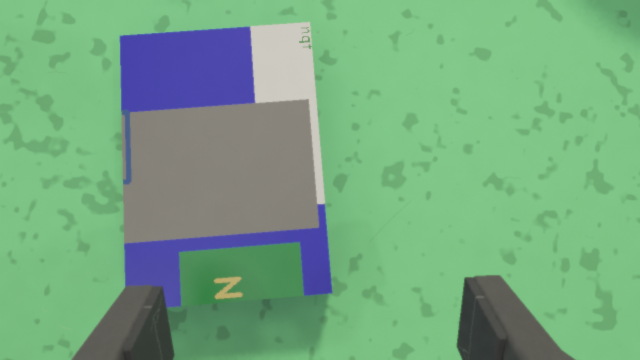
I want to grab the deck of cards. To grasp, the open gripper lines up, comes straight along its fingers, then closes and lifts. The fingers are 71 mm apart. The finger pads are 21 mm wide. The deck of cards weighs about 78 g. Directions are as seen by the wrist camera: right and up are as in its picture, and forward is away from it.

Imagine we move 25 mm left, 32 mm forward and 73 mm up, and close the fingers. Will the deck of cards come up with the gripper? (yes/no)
no
